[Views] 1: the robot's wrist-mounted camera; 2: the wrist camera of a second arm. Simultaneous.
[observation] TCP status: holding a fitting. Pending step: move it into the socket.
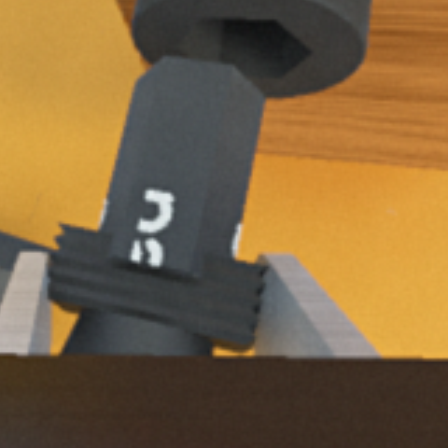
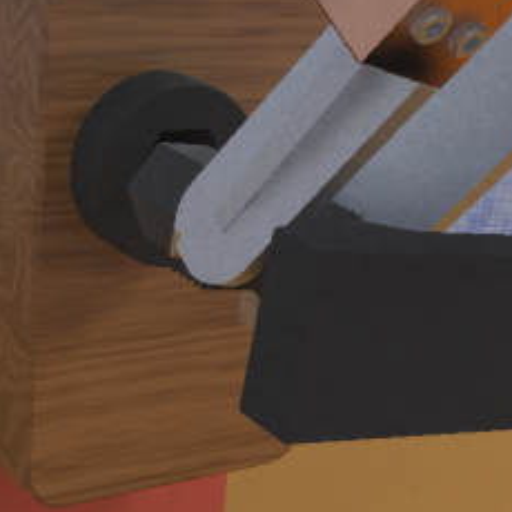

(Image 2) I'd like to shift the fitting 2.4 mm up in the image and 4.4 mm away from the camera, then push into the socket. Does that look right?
No. Swing the fitting's tail end 2° away from the camera, pivoting on its tip. Turn it 6° counterclockwise, as seen from its tail end. Then make that move, and slide it straight in.
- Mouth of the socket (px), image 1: (243, 50)
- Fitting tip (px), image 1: (200, 85)
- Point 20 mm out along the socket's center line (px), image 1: (221, 187)
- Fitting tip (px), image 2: (173, 189)
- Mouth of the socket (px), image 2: (181, 177)
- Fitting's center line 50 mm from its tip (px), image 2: (353, 290)
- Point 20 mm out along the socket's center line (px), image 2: (250, 210)
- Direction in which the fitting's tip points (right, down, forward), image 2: [-0.56, -0.37, 0.74]
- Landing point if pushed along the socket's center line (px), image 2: (155, 180)
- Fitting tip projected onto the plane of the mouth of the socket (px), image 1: (206, 49)
